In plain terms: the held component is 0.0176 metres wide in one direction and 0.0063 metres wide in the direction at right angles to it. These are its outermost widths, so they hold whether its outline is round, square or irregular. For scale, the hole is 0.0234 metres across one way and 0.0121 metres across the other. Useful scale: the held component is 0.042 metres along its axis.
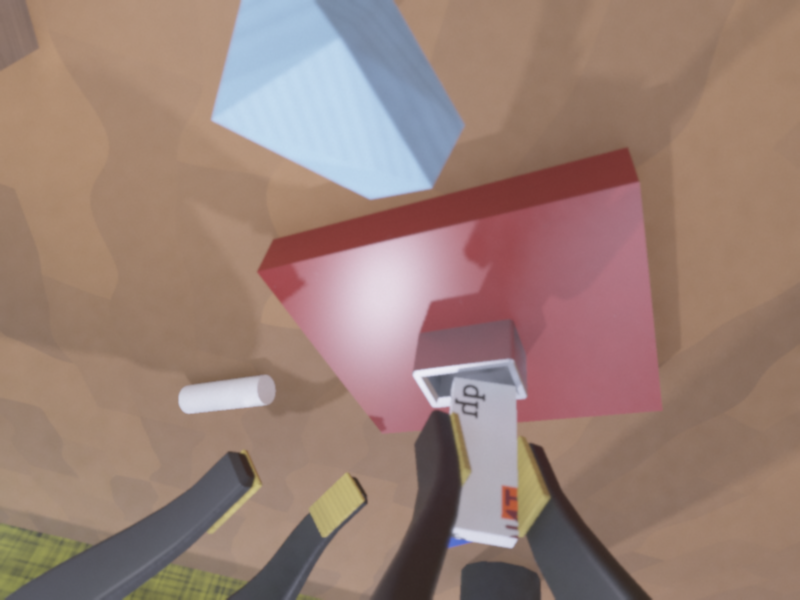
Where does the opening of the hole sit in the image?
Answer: (469, 386)
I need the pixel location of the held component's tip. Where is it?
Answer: (483, 387)
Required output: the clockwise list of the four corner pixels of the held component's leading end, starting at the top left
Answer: (454, 376), (515, 386), (511, 398), (451, 389)
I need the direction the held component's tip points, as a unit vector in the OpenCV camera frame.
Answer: [0.14, -0.71, 0.69]
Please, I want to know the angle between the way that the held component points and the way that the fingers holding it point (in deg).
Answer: 26 degrees
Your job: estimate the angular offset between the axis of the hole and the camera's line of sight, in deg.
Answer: 55 degrees
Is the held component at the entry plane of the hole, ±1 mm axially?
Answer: Yes
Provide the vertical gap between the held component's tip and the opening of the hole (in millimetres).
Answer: 0.1 mm
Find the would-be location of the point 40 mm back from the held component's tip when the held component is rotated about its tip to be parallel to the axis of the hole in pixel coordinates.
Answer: (478, 528)
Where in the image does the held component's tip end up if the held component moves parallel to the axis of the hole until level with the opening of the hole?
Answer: (483, 387)
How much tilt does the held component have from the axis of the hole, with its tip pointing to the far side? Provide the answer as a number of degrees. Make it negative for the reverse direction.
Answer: 0
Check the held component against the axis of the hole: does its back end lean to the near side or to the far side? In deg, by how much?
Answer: 0 degrees
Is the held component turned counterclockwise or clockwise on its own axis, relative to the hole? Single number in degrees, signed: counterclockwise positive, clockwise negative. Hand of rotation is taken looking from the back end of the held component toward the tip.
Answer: -26
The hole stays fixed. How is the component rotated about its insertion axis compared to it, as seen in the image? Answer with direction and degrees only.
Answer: clockwise 26 degrees
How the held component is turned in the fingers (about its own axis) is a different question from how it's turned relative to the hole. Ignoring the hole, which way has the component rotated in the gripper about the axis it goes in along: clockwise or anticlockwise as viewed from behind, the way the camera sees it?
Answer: anticlockwise
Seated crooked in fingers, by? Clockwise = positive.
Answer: -19°
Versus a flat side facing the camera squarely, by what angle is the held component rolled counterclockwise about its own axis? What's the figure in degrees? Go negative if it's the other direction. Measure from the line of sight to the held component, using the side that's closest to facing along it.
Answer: -9
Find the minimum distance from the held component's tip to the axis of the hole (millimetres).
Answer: 3.8 mm
